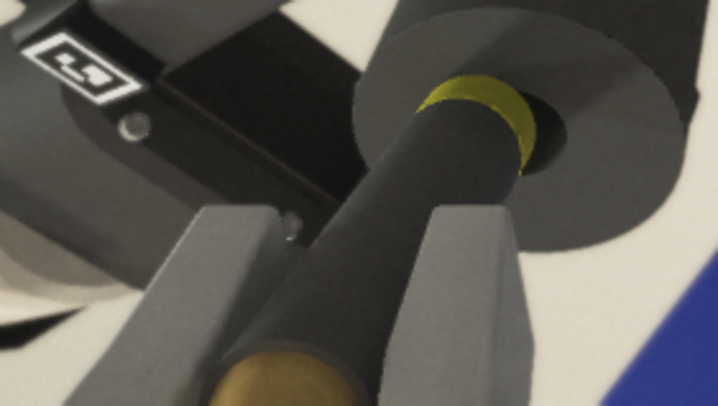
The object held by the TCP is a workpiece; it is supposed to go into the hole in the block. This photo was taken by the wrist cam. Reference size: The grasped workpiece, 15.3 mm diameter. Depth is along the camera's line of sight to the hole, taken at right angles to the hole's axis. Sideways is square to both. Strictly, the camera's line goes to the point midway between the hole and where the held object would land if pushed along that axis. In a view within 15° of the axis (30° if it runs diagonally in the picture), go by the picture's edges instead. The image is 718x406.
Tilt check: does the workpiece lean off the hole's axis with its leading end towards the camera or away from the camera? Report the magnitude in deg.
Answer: Away, 19°
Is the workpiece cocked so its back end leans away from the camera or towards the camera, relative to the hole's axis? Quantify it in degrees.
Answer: Towards, 19°
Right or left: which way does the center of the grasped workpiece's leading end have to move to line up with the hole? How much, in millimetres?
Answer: Right, 4 mm
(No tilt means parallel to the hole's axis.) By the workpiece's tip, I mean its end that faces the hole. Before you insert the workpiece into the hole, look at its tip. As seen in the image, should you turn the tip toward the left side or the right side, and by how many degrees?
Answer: The left side, 6 degrees
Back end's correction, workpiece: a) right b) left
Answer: a
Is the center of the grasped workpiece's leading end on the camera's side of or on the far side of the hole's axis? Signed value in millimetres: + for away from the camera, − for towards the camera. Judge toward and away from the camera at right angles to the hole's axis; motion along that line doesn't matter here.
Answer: -3
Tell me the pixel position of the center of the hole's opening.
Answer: [508, 133]
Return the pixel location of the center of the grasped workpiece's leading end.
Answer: [479, 127]
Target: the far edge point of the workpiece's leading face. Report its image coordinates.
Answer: [462, 170]
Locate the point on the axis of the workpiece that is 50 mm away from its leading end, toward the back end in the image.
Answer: [337, 341]
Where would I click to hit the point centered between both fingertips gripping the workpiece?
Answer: [374, 281]
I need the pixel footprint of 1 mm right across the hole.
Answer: 7.5
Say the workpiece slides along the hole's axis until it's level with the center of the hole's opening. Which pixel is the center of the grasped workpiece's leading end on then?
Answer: [484, 111]
